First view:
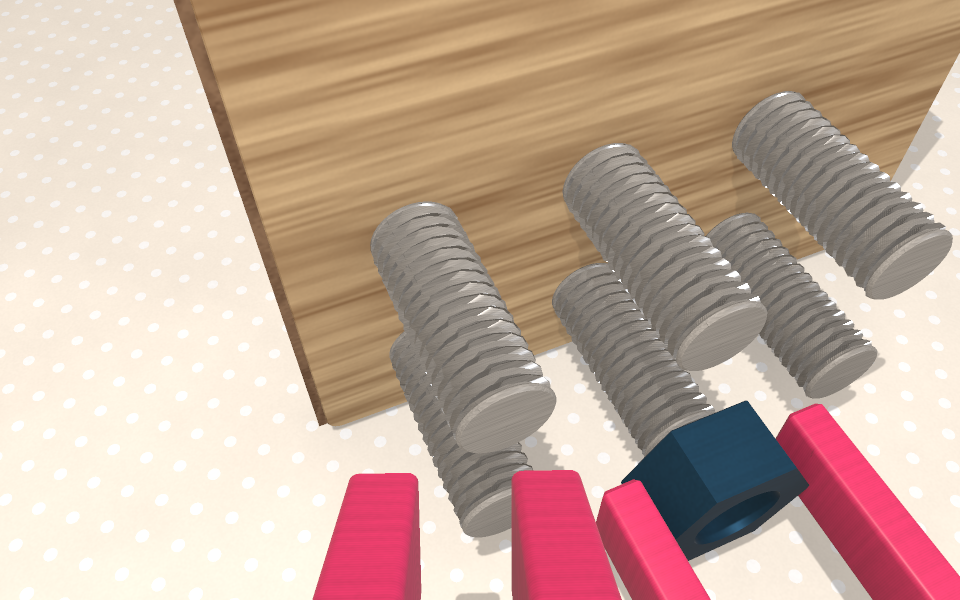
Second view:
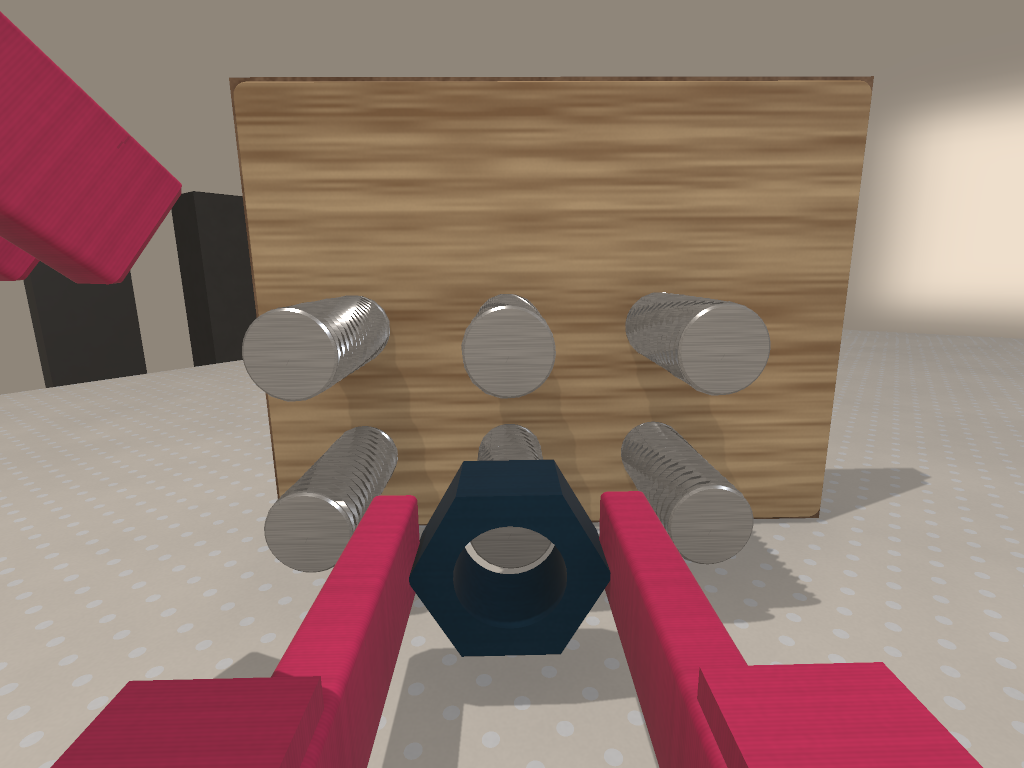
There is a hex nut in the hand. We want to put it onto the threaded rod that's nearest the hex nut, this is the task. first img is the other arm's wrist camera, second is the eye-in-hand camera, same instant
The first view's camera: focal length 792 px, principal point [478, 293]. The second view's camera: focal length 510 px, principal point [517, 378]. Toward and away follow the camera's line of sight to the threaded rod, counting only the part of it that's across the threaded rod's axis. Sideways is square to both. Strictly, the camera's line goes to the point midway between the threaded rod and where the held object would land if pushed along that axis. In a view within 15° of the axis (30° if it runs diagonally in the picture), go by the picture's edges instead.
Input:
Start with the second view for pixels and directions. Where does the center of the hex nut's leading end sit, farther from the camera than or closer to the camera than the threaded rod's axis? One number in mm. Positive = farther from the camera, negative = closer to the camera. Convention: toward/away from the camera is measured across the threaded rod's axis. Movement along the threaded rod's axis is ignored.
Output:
-1.9

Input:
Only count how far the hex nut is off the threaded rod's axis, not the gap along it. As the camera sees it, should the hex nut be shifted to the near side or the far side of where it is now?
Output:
the far side
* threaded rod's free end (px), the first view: [684, 440]
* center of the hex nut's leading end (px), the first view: [693, 450]
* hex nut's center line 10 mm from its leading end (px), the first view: [718, 489]
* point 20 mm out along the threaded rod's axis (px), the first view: [734, 518]
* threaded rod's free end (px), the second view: [511, 530]
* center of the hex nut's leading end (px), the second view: [509, 530]
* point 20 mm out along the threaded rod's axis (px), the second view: [512, 585]
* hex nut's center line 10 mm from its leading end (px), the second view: [510, 557]
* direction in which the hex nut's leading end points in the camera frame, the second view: [-0.02, -0.21, 0.98]
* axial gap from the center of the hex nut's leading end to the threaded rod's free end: 3.7 mm
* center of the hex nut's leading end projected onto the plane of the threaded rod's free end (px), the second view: [509, 522]
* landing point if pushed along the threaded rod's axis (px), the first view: [684, 437]
